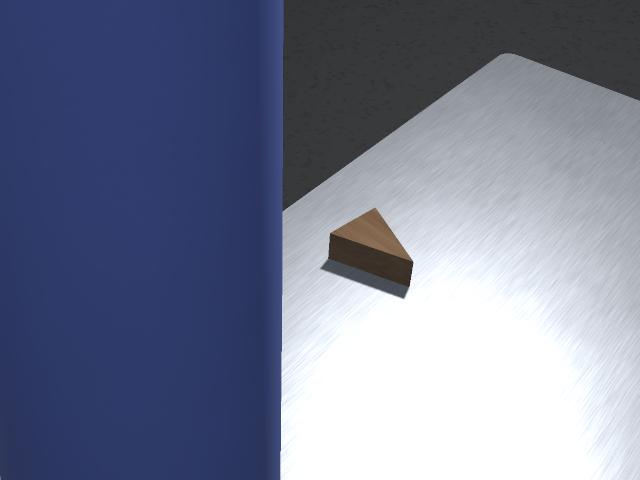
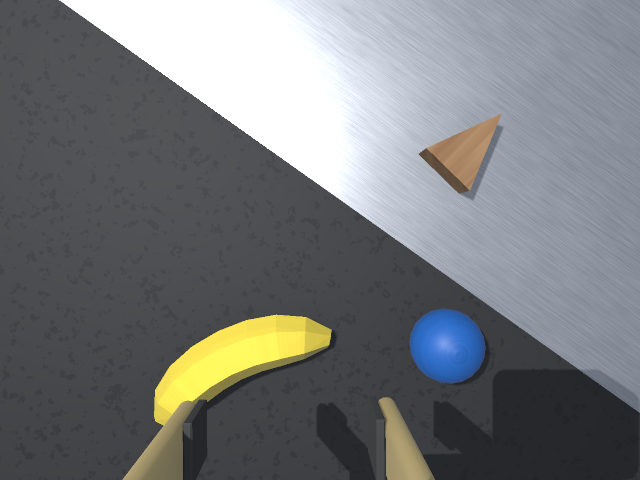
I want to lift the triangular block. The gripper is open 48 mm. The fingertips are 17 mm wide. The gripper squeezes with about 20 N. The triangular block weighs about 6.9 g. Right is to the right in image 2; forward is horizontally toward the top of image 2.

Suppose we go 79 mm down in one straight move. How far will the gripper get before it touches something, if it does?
All the way
